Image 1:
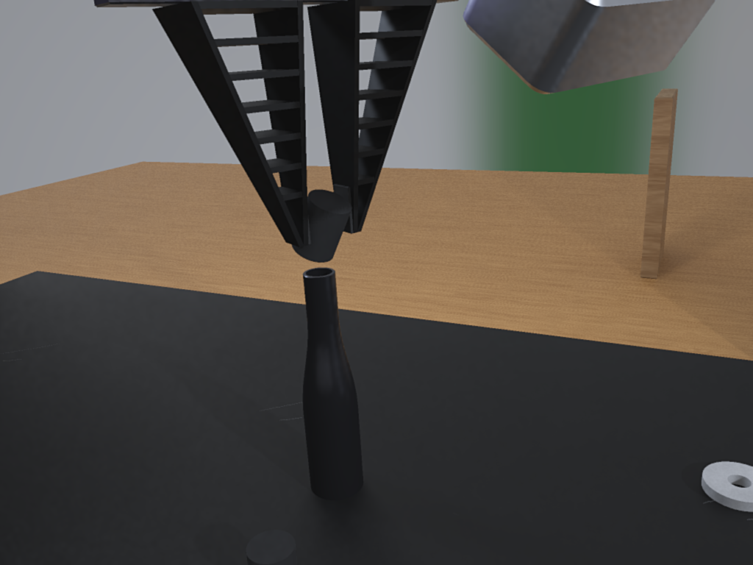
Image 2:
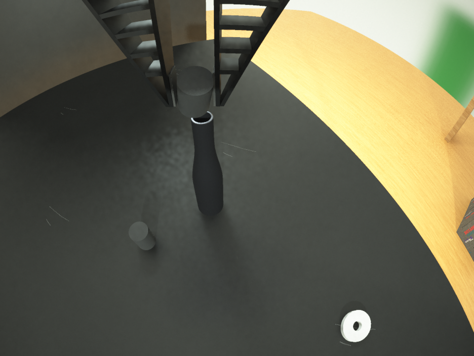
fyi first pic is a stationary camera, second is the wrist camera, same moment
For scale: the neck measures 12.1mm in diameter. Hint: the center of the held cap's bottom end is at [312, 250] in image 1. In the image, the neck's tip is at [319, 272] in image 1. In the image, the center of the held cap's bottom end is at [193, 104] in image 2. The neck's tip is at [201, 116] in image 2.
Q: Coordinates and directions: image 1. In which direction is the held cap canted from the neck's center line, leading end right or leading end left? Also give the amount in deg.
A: 21.4° left
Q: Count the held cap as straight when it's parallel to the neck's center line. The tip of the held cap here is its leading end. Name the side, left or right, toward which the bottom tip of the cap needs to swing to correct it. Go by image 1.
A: right
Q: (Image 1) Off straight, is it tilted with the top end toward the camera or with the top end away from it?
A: Top toward
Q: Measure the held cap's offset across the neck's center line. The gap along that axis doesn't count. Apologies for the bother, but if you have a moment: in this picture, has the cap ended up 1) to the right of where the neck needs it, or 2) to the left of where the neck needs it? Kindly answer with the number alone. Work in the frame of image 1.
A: 2
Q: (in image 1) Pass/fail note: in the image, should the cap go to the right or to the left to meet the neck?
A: To the right
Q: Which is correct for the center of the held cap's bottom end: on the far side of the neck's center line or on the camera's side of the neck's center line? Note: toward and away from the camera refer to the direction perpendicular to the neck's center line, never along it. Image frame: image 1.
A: Camera's side
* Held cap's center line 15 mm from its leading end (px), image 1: [325, 215]
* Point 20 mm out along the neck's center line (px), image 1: [314, 219]
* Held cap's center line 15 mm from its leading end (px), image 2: [195, 87]
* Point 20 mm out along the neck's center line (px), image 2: [199, 84]
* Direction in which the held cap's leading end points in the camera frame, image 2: [-0.21, 0.19, 0.96]
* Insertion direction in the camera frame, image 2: [-0.04, 0.59, 0.80]
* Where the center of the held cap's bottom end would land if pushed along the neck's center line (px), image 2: [195, 119]
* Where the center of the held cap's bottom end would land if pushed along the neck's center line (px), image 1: [314, 275]
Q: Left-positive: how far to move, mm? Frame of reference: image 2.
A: -3.6 mm
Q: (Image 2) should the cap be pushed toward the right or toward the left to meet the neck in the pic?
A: toward the right
